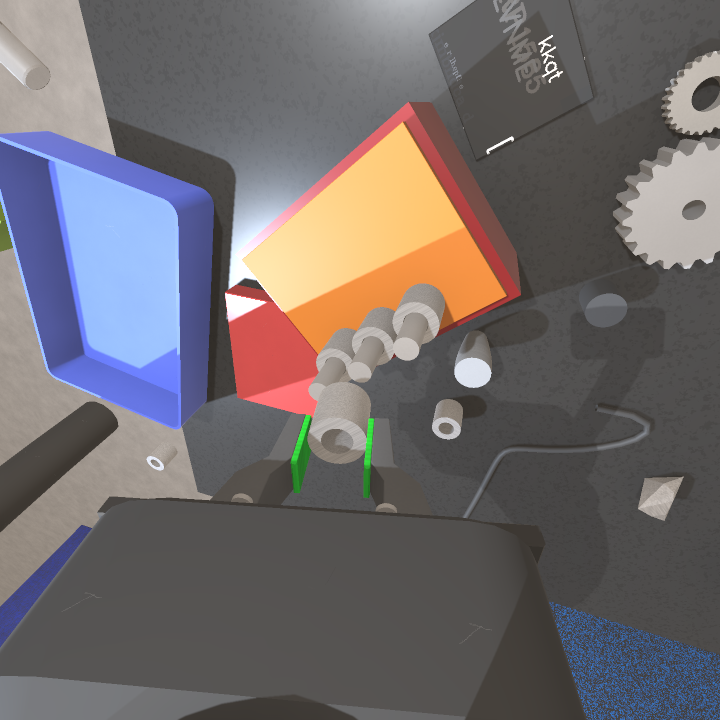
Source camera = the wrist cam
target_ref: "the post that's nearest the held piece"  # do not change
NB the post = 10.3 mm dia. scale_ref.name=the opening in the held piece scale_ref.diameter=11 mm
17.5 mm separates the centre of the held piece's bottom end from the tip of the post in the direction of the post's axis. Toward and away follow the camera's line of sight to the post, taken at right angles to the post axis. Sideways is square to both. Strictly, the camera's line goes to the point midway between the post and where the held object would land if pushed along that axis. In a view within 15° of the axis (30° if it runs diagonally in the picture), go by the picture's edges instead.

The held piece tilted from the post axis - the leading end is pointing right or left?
left
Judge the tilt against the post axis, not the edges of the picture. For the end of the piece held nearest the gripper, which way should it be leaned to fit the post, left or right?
left
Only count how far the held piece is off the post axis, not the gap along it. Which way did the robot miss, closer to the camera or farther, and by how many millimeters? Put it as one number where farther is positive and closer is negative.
+3.3 mm
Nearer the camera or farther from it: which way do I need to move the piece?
Nearer the camera.
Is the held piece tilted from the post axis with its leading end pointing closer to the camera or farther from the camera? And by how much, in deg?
7 degrees farther
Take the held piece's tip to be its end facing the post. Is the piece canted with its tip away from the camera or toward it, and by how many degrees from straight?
Tip away from the camera, 7°
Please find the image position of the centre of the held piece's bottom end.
[344, 403]
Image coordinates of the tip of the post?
[359, 372]
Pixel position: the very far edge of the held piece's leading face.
[335, 422]
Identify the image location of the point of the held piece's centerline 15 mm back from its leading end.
[339, 428]
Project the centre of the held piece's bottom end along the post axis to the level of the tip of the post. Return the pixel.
[357, 378]
